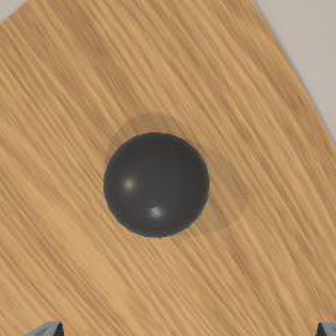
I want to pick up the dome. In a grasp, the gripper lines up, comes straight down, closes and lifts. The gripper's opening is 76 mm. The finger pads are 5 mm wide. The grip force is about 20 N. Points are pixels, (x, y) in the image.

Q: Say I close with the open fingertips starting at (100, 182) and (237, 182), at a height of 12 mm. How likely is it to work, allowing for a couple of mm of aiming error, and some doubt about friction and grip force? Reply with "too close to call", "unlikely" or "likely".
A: too close to call
